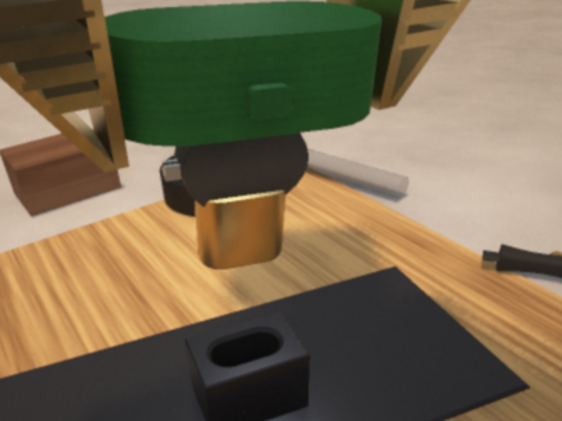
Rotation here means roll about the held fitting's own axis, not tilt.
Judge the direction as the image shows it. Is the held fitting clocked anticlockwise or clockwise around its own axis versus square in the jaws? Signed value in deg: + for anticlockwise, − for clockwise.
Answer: -6
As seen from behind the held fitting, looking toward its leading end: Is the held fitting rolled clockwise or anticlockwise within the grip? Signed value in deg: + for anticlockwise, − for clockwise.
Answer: -6
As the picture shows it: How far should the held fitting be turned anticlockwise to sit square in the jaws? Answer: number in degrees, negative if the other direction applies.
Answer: 6
